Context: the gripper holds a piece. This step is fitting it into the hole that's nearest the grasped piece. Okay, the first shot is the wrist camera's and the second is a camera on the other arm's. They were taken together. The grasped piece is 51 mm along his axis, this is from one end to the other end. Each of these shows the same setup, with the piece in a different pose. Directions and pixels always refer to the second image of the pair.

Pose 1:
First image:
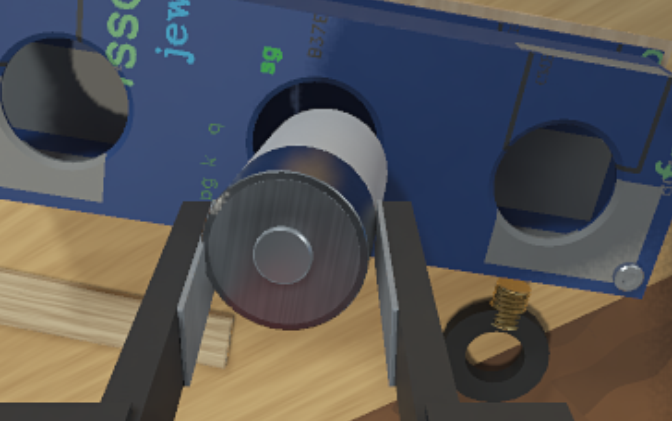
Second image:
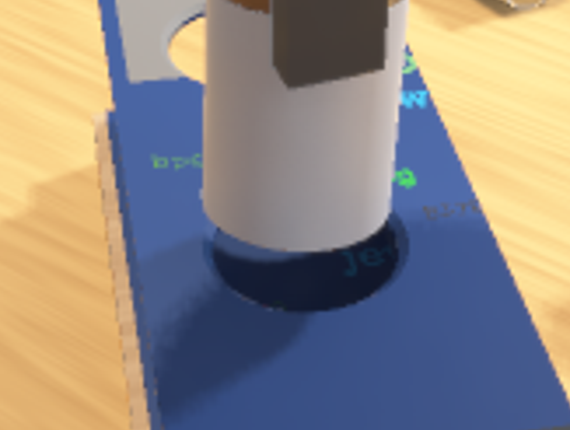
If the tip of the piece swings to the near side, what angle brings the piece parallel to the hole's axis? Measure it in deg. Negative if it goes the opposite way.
-8
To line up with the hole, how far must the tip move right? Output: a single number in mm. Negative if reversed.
1.5
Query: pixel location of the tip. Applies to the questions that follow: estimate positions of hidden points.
(295, 202)
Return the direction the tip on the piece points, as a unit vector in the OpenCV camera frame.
[-0.06, 0.87, 0.49]
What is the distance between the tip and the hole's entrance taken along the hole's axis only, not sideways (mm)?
9.6 mm

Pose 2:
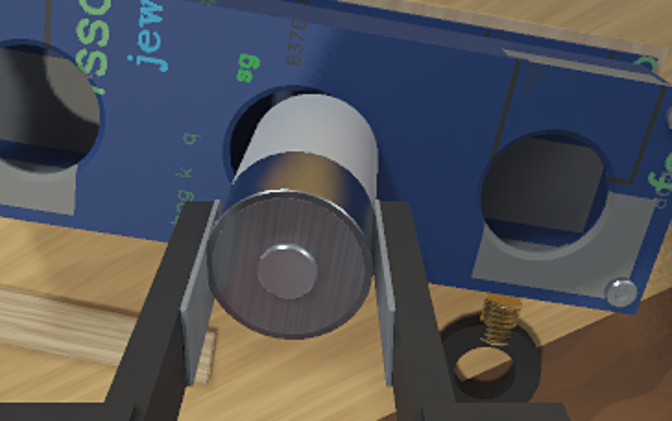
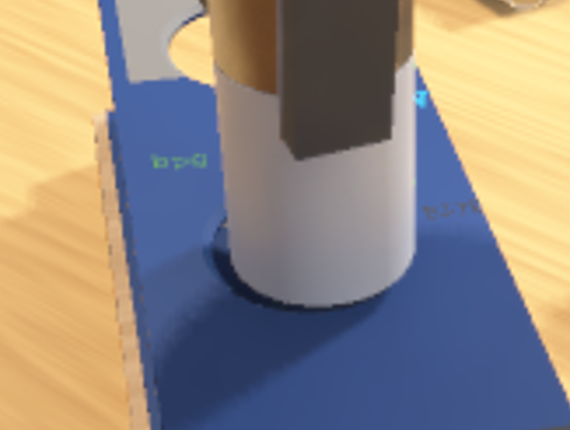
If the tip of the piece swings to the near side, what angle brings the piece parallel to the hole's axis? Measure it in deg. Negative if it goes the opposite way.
-3
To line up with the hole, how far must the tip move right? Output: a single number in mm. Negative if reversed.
-2.4
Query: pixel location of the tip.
(322, 247)
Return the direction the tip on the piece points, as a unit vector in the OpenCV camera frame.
[0.04, 0.82, 0.57]
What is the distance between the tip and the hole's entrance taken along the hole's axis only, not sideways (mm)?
2.0 mm

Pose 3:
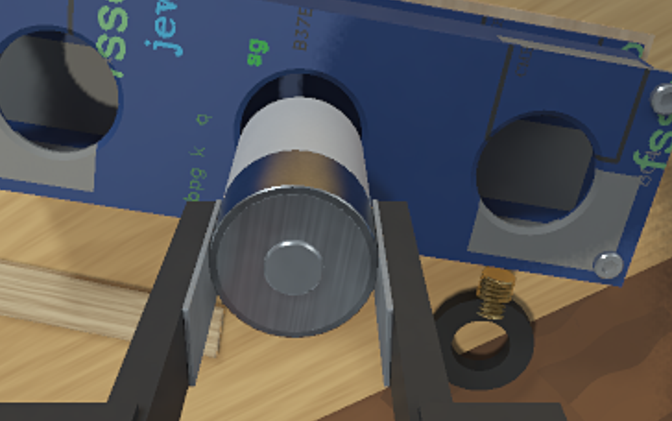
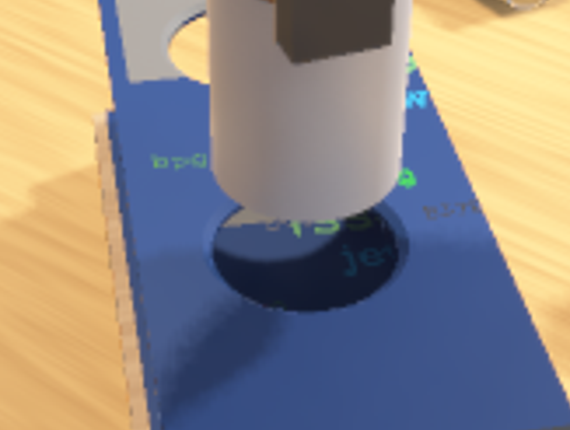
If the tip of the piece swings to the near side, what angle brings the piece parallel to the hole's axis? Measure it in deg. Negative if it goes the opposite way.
0
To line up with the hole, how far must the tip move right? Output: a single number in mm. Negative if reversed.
0.2
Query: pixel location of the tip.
(306, 162)
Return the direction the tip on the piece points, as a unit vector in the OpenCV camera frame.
[-0.02, 0.79, 0.62]
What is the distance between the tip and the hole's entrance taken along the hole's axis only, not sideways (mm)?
14.6 mm

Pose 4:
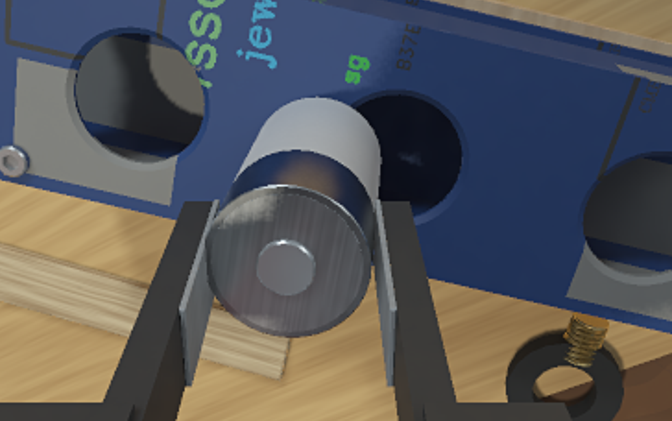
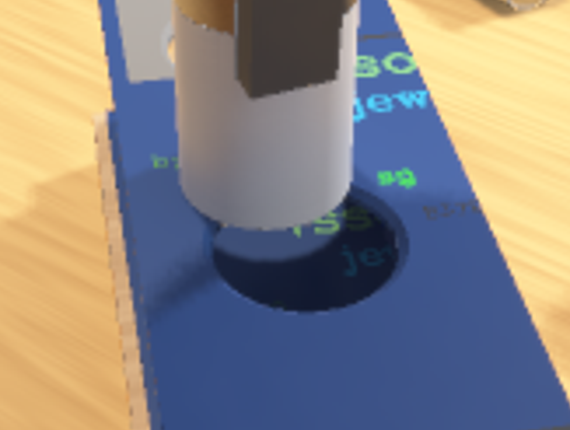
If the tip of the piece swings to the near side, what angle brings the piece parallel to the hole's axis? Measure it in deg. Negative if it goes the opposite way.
0
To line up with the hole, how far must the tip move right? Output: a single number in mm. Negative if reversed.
6.0
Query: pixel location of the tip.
(265, 176)
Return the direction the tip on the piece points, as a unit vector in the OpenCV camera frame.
[-0.02, 0.79, 0.61]
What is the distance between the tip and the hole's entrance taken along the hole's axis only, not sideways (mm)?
0.2 mm

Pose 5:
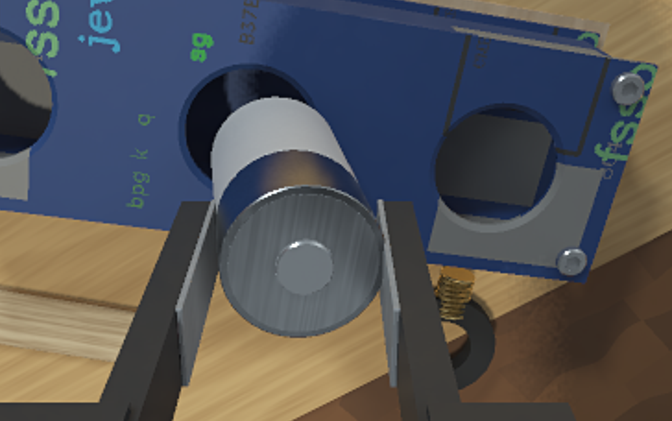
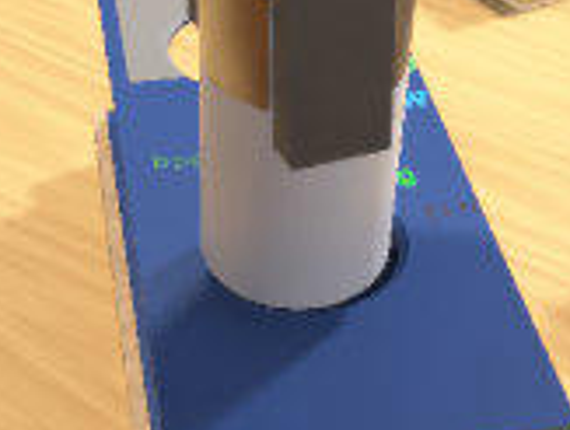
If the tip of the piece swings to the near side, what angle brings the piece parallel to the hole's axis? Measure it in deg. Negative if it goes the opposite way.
4
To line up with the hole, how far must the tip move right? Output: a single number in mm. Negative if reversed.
1.5
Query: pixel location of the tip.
(295, 241)
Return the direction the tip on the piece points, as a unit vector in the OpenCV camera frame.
[-0.05, 0.75, 0.66]
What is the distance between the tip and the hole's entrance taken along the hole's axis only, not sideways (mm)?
5.2 mm

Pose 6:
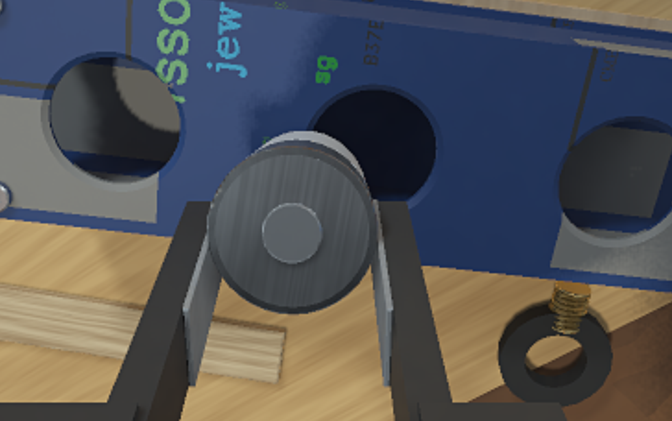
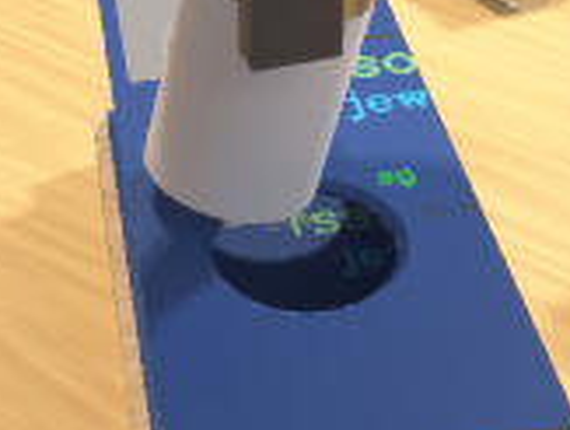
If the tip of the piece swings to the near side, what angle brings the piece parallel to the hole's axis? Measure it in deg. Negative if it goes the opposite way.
-5
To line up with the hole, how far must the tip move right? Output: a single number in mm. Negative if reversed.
11.1
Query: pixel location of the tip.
(229, 171)
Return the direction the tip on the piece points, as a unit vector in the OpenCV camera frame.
[-0.25, 0.82, 0.52]
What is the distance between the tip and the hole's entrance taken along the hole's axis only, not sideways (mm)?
3.6 mm
